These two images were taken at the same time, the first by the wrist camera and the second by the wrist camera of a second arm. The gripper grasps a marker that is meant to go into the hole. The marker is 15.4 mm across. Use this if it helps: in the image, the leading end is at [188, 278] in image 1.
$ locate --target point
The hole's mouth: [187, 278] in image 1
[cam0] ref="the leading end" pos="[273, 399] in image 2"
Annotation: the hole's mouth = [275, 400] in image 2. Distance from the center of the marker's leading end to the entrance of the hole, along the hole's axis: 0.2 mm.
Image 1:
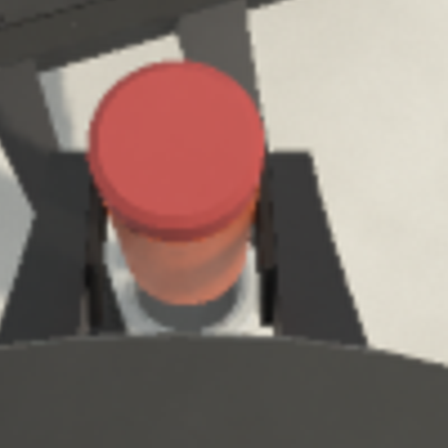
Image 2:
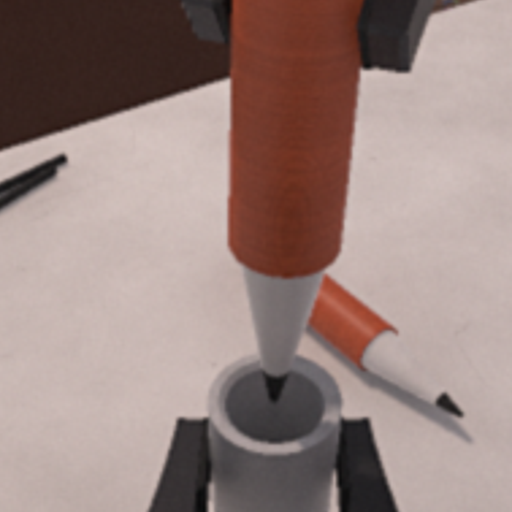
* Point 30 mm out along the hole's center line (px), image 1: [188, 242]
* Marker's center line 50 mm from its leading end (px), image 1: [183, 222]
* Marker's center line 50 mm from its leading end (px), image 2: [291, 132]
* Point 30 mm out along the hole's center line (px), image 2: [279, 260]
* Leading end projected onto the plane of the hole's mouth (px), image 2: [273, 400]
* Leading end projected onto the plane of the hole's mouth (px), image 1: [188, 279]
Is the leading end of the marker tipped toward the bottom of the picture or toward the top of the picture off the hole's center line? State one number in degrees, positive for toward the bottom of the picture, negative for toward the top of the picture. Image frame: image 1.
-1.5
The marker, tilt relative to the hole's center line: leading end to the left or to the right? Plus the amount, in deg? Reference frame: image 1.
Right, 1.0°
